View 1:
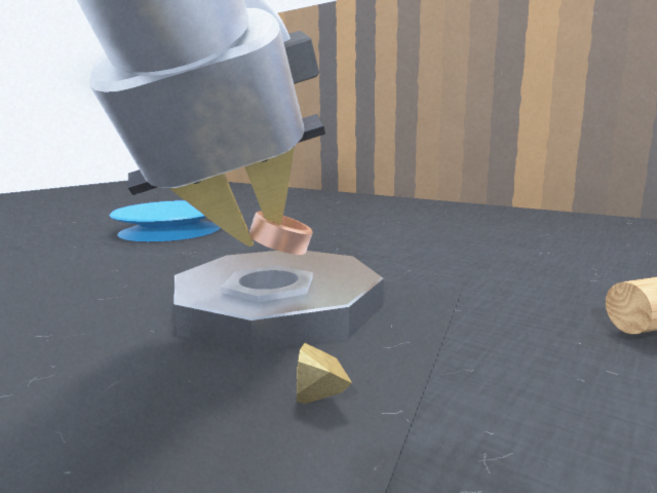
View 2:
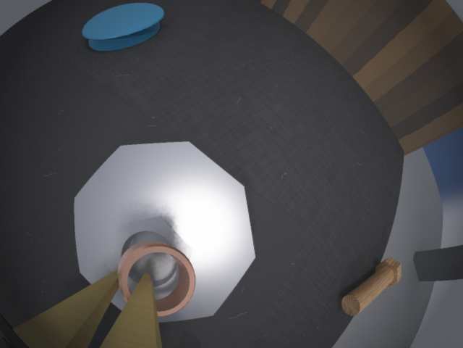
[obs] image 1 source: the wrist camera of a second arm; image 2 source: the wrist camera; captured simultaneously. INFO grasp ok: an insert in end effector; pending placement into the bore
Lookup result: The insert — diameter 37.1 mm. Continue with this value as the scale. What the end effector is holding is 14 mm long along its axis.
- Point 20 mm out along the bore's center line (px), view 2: [142, 265]

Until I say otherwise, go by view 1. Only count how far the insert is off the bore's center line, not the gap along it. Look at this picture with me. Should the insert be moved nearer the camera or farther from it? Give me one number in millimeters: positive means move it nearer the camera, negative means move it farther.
-3.5 mm

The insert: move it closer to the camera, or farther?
Farther
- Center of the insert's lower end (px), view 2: [152, 274]
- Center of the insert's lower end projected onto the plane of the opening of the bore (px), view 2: [158, 265]
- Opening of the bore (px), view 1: [268, 279]
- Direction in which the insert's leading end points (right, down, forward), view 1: [-0.34, 0.92, 0.19]

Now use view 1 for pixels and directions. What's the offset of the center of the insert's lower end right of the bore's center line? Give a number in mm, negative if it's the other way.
6.5

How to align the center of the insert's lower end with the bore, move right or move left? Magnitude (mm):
Left, 6.5 mm
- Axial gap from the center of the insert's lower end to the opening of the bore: 24.7 mm
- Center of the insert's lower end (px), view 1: [277, 242]
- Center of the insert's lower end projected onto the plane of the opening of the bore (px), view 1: [279, 280]
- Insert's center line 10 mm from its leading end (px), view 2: [157, 280]
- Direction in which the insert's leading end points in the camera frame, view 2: [-0.60, 0.23, 0.77]
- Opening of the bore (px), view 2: [148, 259]
